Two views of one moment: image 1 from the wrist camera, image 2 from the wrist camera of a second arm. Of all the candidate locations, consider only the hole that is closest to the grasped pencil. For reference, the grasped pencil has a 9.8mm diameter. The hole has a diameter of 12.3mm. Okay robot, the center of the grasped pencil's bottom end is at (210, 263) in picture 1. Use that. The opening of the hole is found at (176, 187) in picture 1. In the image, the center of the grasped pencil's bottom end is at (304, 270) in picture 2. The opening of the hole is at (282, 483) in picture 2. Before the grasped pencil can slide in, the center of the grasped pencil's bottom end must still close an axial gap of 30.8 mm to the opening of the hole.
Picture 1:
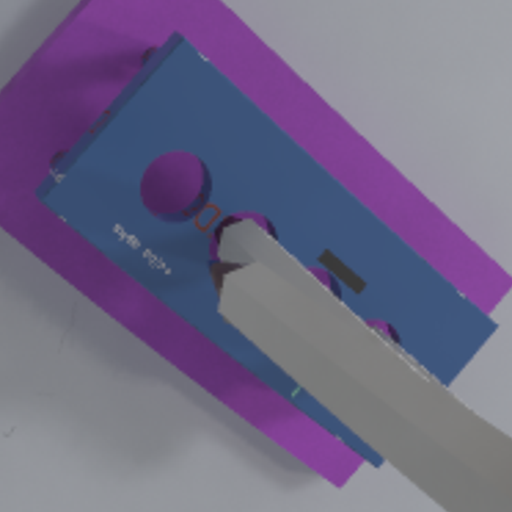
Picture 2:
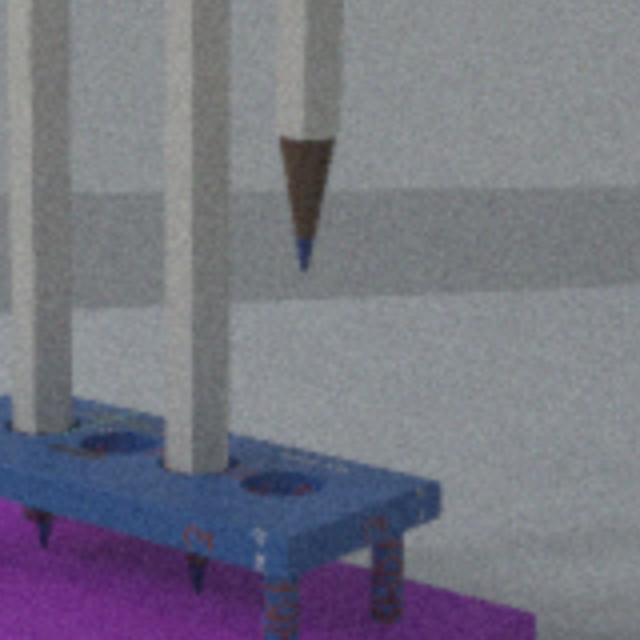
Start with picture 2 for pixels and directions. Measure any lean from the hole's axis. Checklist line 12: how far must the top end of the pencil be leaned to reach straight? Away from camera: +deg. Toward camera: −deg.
5°
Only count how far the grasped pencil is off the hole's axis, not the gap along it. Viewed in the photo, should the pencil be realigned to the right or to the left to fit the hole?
Left
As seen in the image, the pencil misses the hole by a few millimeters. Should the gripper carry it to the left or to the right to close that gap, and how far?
To the left, 2.8 mm
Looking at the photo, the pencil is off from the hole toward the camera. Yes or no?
No
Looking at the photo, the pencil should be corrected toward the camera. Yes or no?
Yes
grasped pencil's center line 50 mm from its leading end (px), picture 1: (331, 360)
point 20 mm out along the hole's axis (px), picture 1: (209, 222)
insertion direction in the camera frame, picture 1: [-0.47, -0.16, 0.87]
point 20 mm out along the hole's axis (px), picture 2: (284, 348)
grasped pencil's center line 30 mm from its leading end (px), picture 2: (309, 64)
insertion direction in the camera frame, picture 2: [0.00, 0.99, 0.17]
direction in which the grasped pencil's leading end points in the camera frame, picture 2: [-0.01, 0.96, 0.26]
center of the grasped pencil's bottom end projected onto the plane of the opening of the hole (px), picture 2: (302, 478)
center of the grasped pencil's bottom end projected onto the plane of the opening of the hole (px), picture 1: (158, 204)
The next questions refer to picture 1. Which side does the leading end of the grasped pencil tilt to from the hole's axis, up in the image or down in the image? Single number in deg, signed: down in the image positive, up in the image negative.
6
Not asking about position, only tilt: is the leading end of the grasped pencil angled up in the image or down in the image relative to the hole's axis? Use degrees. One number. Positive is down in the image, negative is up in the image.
6
